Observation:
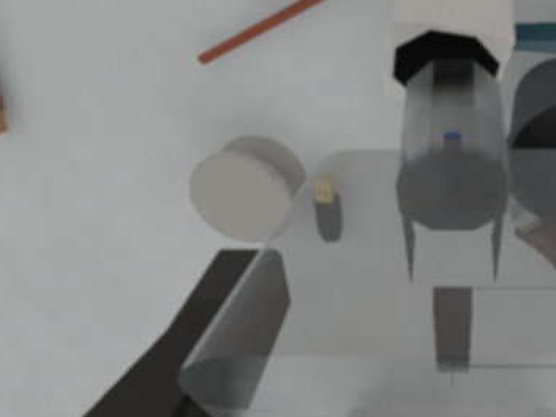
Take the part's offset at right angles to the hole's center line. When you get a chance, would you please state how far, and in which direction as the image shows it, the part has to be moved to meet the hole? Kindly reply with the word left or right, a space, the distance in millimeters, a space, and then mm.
left 2 mm
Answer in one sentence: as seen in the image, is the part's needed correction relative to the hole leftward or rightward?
Its needed correction is leftward.
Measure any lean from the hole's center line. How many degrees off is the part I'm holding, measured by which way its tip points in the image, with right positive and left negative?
-2°
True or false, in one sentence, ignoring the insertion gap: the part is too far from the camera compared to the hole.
True, it is too far from the camera.
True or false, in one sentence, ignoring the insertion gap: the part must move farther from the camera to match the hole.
False, it must not move farther from the camera.
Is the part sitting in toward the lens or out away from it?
out
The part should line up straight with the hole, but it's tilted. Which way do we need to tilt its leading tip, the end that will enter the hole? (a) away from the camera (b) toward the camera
b
